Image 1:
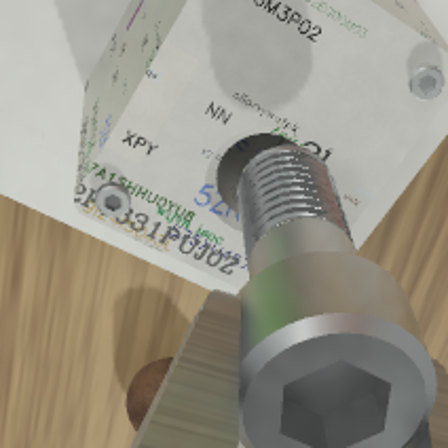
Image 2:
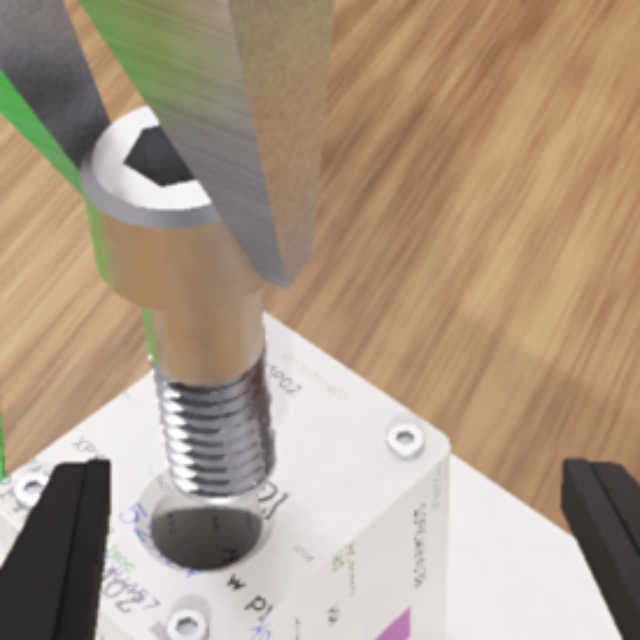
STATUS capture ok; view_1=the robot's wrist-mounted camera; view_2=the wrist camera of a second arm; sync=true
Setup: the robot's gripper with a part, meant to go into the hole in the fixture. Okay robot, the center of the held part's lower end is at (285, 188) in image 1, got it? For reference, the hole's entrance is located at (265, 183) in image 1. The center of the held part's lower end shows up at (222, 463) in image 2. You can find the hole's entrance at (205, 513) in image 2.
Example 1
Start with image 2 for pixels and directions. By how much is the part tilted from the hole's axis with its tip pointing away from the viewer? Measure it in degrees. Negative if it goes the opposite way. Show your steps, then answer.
If it were straight, the part would be seen about 40° from end-on
It's seen about 41° from end-on
Its back end leans 41 - 40 = 1° away from the viewer, so its tip points toward the viewer
Final answer: -1
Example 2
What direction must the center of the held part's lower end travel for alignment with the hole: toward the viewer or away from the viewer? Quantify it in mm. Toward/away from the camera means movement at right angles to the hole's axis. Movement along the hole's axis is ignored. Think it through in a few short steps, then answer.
Image 2: tip at (222, 463), hole at (205, 513)
Image 1: tip at (285, 188), hole at (265, 183)
Let g be the gap along the axis, d the offset away from image 2's camera, and s the offset to the right in image 2
s ≈ 3.4 mm
In image 2 it looks 6.4 mm out along the axis: 0.62 g + 0.79 d - 0.01 s = 6.4
In image 1 it looks 1.4 mm out along the axis: 0.48 g - 0.87 d - 0.13 s = 1.4
Solving: g = 7.7 mm, d = 2.1 mm
Final answer: toward, 2.1 mm
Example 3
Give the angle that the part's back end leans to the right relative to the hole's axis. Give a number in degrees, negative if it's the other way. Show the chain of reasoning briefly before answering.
Tip at (222, 463)
50 mm back along its center line: (185, 189)
If it were straight, that would be at (192, 196)
The difference has a component of 5.5 px to the left
At about 8.2 px/mm, that's 5.5 / 8.2 = 0.7 mm
Its back end leans asin(0.7 / 50) = 1° that way, so its tip points to the right
Final answer: -1
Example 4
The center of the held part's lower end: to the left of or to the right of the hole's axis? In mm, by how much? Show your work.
Tip at (222, 463), hole at (205, 513)
Gap along the axis ≈ 7.8 mm
Pushed straight in, it lands at (226, 499)
Its miss has a component of 23.4 px to the right
Scale that way ≈ 6.97 px/mm
Offset = 23.4 / 6.97 = 3.4 mm
Final answer: right, 3.4 mm
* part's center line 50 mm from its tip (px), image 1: (328, 377)
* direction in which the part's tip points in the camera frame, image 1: [-0.13, -0.60, 0.79]
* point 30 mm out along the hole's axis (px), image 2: (186, 369)
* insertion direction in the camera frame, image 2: [0.08, 0.80, 0.59]
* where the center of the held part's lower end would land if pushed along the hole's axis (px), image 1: (279, 166)
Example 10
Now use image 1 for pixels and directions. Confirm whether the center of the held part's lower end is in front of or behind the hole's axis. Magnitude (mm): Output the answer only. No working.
in front, 2.5 mm
